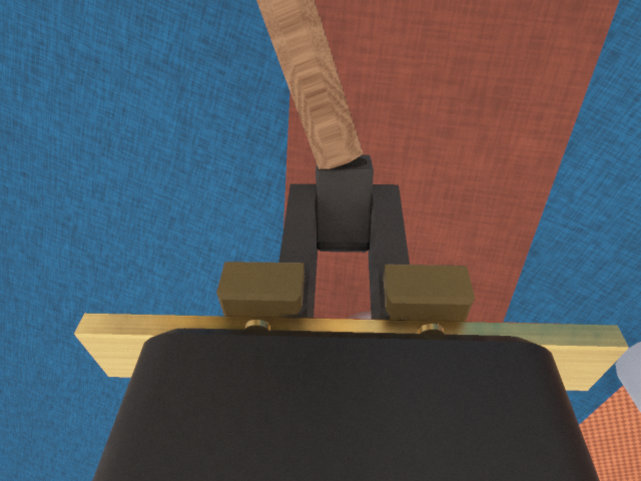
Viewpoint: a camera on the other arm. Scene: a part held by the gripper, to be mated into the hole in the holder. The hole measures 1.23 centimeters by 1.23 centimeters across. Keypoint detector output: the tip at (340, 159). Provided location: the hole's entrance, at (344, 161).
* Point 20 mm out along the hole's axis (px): (345, 85)
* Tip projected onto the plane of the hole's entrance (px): (340, 167)
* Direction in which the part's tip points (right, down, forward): [0.34, 0.86, 0.39]
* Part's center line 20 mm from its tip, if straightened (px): (341, 78)
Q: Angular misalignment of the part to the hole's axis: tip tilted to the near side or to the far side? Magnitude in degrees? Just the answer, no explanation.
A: 1° to the near side
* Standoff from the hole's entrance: 0.22 cm
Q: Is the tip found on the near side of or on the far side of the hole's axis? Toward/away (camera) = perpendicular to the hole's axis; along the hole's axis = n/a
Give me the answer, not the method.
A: Near side
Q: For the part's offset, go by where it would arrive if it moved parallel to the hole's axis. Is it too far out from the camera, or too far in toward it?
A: Too far in toward the camera, 5.7 mm.
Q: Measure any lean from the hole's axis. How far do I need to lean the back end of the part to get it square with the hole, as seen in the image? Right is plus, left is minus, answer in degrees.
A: 19°
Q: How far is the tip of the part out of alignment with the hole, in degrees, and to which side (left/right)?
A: 19 degrees, right
